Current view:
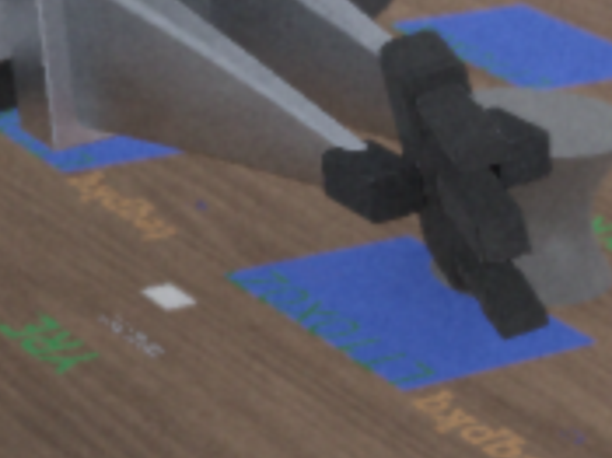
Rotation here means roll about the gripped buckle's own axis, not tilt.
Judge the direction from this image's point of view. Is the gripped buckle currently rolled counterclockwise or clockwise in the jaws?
counterclockwise
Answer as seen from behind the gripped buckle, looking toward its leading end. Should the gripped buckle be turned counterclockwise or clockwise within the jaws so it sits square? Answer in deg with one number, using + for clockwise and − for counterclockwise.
-9
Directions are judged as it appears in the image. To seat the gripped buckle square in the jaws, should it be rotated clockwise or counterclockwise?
clockwise
